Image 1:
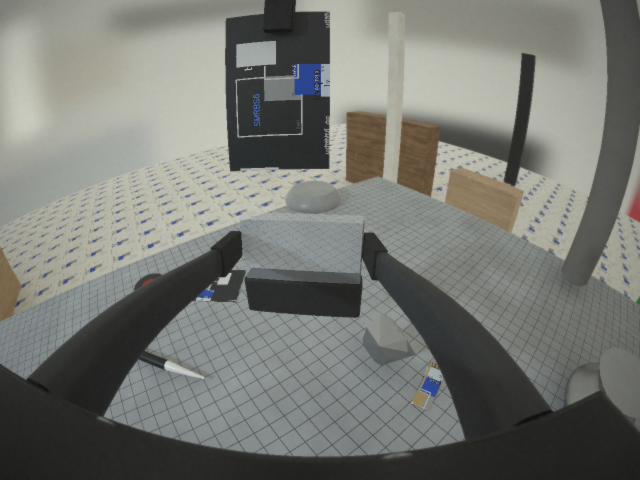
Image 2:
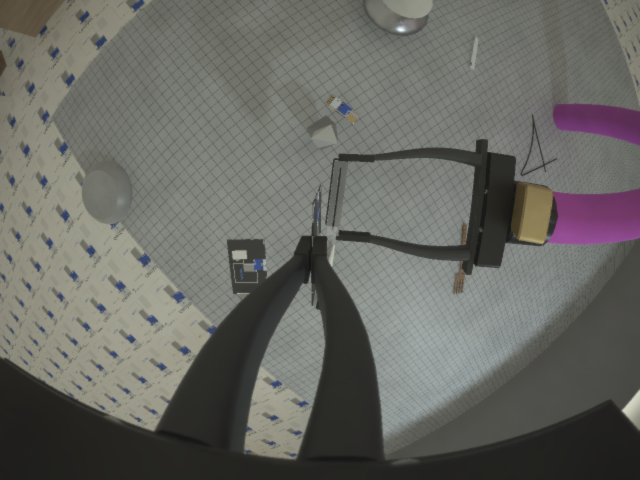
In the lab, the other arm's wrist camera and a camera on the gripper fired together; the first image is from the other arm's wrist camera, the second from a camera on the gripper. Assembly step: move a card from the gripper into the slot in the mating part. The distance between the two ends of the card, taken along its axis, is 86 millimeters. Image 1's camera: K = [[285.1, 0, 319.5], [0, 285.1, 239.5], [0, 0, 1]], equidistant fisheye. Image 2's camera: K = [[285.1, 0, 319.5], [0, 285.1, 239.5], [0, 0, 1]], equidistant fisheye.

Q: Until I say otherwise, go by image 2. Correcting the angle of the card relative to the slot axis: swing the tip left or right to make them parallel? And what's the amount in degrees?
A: 0°
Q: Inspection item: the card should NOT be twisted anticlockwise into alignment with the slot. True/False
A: True
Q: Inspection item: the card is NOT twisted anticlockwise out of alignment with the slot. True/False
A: False
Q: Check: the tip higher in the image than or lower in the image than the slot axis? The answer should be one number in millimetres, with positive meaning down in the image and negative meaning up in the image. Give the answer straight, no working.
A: +12.1
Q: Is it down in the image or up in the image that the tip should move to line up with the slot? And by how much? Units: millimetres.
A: up, 12.1 mm
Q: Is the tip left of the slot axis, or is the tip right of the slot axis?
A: left
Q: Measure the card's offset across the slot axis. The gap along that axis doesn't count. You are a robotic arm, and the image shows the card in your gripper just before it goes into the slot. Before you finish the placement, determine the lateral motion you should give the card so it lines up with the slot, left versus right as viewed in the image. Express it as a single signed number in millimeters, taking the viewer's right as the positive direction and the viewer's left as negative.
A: +12.7 mm
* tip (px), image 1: [278, 169]
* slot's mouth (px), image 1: [301, 217]
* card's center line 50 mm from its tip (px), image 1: [276, 76]
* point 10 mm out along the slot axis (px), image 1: [300, 198]
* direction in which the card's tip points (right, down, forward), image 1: [0.00, 0.91, 0.42]
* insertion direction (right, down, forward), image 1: [0.00, 0.91, 0.42]
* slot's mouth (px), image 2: [336, 199]
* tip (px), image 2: [320, 219]
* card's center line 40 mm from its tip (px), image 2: [317, 233]
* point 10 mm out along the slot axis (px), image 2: [336, 201]
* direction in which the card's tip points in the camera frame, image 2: [0.05, -0.30, 0.95]
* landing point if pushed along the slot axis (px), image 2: [321, 213]
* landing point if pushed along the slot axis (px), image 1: [280, 209]
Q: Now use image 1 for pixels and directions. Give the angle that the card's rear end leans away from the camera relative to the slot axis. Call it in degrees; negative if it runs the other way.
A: 0
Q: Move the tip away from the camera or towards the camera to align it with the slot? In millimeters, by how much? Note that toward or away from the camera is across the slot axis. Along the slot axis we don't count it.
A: towards, 13.7 mm
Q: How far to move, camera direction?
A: 13.7 mm toward the camera.
